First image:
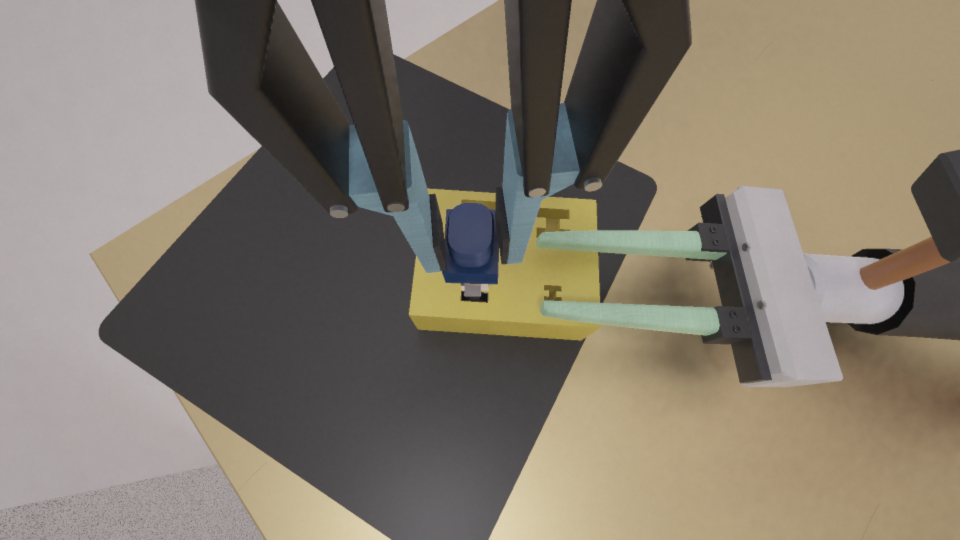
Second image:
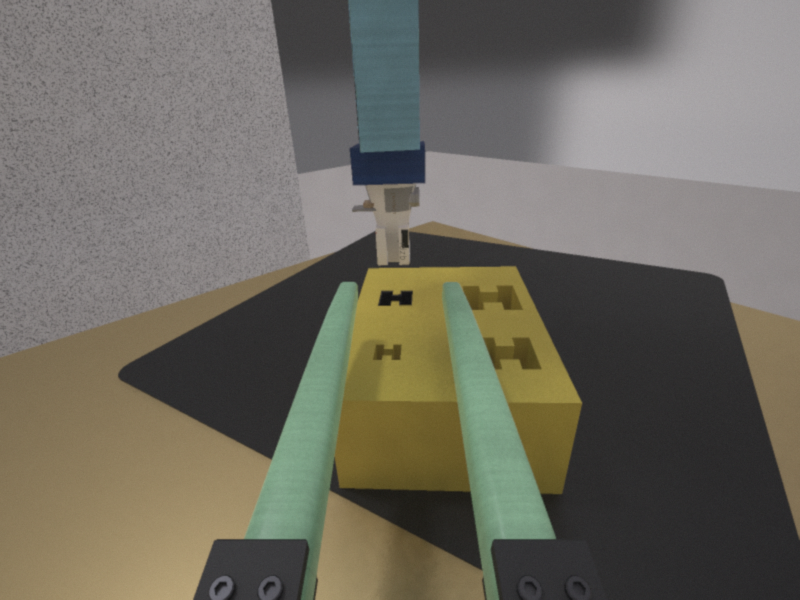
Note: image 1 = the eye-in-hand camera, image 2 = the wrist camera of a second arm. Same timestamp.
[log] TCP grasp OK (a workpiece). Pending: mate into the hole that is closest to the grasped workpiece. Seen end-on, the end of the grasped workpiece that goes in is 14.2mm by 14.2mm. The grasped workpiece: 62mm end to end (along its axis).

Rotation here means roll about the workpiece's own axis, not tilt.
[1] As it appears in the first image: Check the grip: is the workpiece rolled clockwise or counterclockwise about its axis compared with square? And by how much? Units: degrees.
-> clockwise, 8 deg
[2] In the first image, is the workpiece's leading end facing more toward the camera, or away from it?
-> away
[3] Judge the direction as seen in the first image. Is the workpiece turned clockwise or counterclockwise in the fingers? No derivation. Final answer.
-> clockwise
